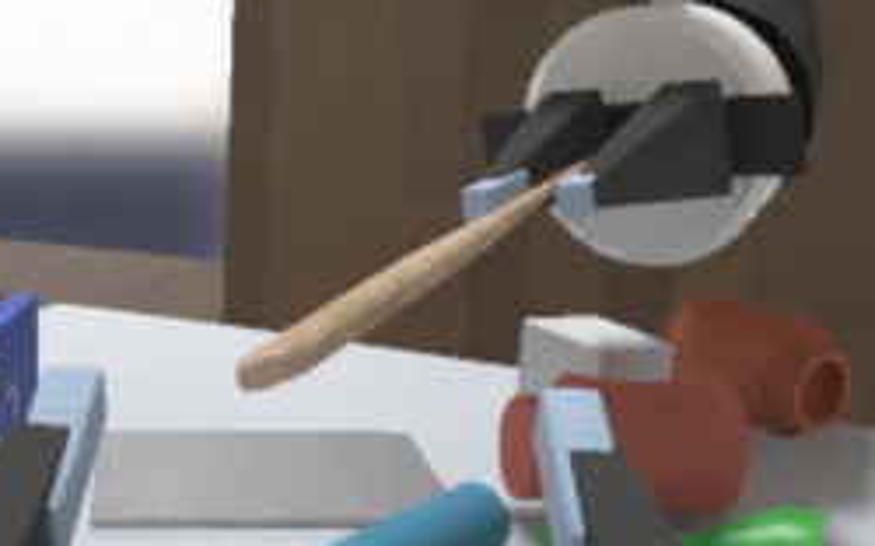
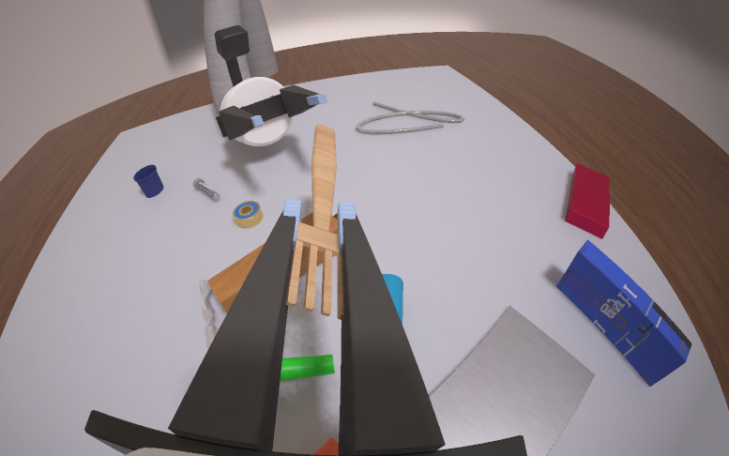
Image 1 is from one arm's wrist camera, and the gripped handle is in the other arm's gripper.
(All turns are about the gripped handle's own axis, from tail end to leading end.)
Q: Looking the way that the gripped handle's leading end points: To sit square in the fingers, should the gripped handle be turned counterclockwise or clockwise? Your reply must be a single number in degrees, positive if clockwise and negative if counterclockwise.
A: -19

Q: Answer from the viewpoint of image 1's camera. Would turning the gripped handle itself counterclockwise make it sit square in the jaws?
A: no

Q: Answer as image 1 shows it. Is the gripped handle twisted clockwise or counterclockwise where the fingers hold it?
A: counterclockwise

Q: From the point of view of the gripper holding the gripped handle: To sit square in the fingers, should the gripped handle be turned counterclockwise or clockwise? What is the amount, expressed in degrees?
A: 19 degrees counterclockwise
